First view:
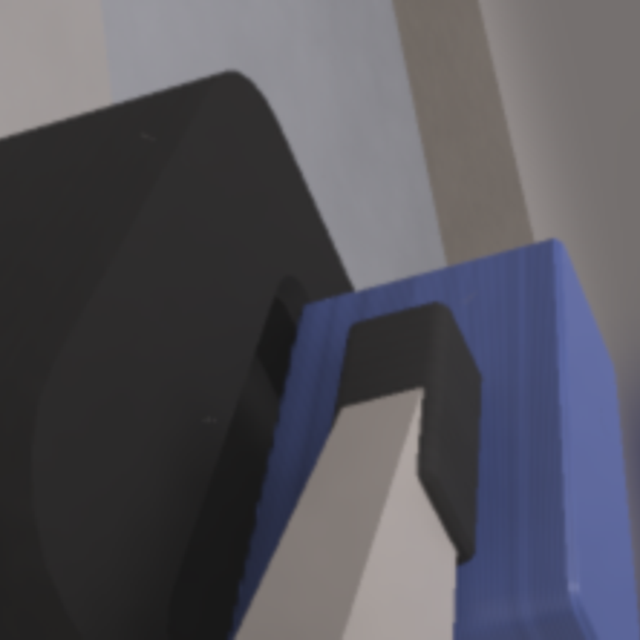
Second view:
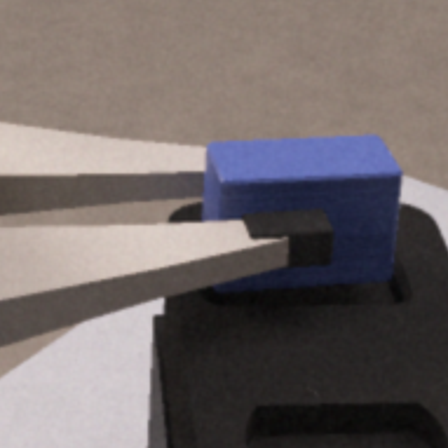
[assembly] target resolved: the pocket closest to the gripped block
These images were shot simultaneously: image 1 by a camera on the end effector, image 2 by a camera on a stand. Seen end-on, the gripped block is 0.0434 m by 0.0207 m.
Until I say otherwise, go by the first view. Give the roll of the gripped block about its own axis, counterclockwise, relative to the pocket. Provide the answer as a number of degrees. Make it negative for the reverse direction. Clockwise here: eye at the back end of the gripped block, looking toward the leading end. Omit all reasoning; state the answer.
6
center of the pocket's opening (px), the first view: (291, 521)
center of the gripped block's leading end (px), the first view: (307, 532)
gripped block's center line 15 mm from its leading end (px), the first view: (454, 496)
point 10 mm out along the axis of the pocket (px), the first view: (386, 498)
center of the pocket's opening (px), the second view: (302, 273)
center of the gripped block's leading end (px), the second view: (295, 266)
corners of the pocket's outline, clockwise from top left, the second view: (201, 248), (387, 247), (407, 299), (210, 302)
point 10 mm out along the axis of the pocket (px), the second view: (305, 237)
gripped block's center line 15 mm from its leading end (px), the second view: (299, 211)
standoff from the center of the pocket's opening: 2.1 mm
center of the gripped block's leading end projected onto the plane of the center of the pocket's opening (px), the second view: (294, 273)
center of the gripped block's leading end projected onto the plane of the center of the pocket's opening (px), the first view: (286, 537)
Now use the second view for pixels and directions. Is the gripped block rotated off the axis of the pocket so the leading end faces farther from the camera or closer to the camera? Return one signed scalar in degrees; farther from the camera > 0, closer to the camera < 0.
0
